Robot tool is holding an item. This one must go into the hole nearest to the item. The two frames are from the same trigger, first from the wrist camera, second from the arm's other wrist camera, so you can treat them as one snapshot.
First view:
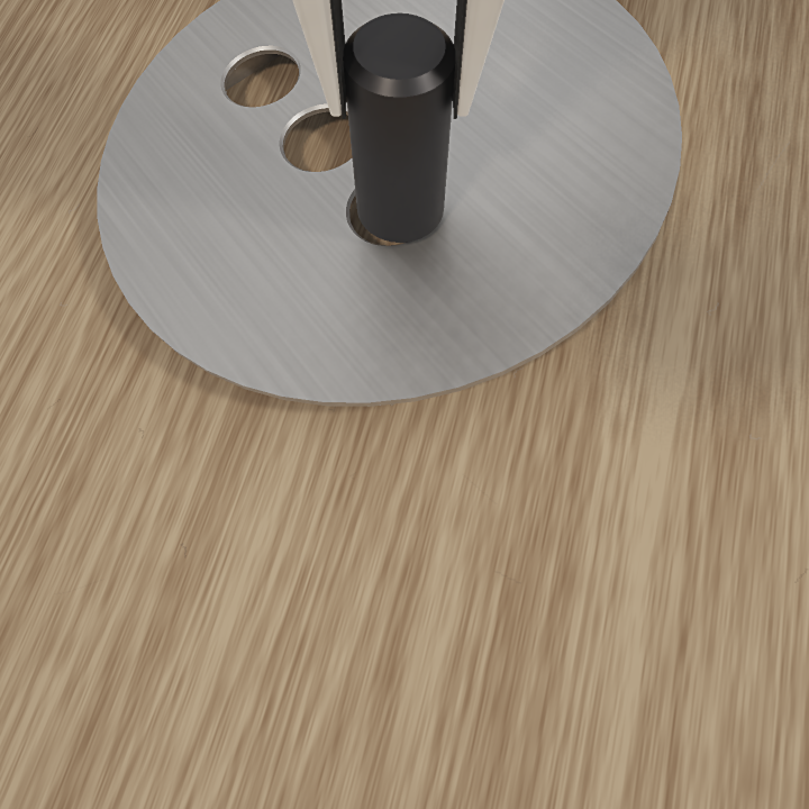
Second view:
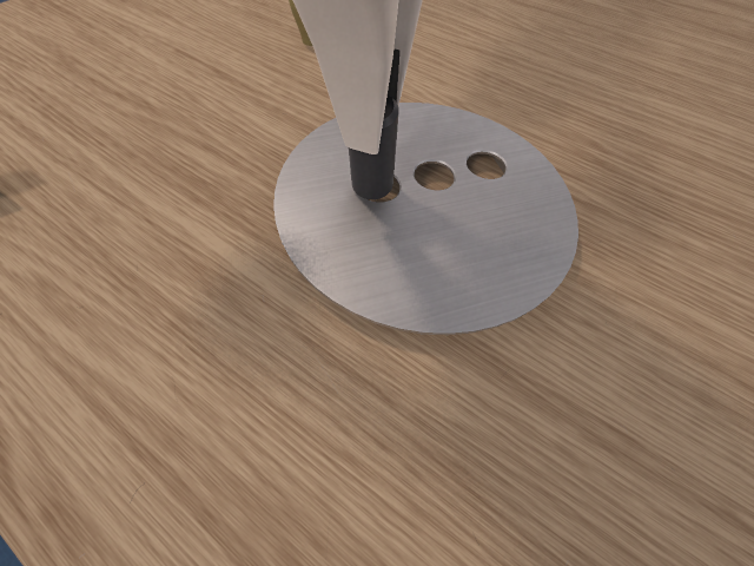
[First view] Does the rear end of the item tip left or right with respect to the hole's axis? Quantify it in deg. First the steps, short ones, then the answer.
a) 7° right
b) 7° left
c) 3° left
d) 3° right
Lower end at (400, 212)
30 mm back along its center line: (399, 116)
If it were straight, that would be at (380, 117)
The difference has a component of 19.4 px right
At about 4.98 px/mm, that's 19.4 / 4.98 = 3.9 mm
Its rear end leans asin(3.9 / 30) = 7° that way, so its lower end points left
Answer: a
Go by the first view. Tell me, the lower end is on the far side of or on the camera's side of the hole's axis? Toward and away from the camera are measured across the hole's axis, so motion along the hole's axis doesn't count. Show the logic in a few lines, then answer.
The first view: lower end at (400, 212), hole at (391, 206)
The second view: lower end at (372, 185), hole at (379, 185)
Let g be the gap along the axis, d the offset away from the first view's camera, and s the offset to the right in the first view
s ≈ 1.8 mm
In the first view it looks -1.6 mm out along the axis: 0.64 g + 0.77 d - 0.01 s = -1.6
In the second view it looks -3.3 mm across the axis (right is positive): 0.99 d - 0.1 s = -3.3
Solving: g = 1.3 mm, d = -3.2 mm
Answer: Camera's side
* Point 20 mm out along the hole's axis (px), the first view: (378, 147)
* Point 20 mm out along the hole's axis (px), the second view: (381, 152)
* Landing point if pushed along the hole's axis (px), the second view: (372, 186)
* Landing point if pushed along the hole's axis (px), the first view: (401, 215)
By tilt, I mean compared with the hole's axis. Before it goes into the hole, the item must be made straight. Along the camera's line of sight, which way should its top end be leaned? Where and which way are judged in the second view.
Away from the camera
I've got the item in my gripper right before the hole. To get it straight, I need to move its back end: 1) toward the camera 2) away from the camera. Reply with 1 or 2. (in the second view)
2
